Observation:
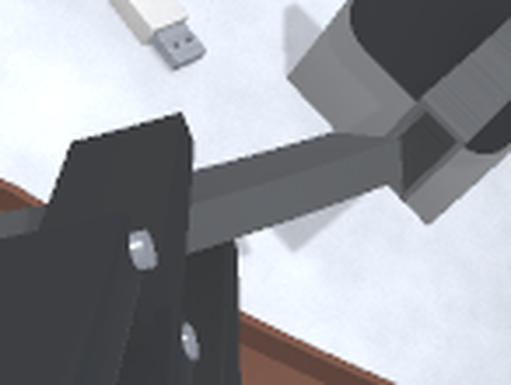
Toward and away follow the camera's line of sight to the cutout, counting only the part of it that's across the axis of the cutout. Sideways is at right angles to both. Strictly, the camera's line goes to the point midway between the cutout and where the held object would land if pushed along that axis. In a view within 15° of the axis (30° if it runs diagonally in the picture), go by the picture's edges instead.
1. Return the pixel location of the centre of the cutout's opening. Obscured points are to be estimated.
(412, 151)

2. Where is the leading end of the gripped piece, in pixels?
(366, 154)

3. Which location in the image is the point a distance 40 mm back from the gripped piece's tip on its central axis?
(218, 201)

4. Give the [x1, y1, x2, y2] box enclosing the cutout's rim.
[370, 106, 457, 194]

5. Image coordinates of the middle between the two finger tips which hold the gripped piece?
(155, 199)

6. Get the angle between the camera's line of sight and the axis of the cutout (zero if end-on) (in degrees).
42 degrees

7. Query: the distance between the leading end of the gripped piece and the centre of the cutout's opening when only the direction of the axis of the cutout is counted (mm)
11.1 mm

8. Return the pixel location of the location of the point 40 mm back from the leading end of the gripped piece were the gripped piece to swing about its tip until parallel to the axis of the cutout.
(247, 248)

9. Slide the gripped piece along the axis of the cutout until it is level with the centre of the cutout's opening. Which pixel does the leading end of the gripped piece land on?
(393, 132)

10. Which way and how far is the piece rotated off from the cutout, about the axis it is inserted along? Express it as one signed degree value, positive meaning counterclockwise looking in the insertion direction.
-40°

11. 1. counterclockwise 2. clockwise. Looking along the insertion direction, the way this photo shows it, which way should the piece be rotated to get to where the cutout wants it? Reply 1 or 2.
1

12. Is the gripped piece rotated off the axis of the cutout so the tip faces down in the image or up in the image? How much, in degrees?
down, 15 degrees

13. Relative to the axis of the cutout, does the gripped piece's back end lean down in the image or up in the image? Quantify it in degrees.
up, 15 degrees
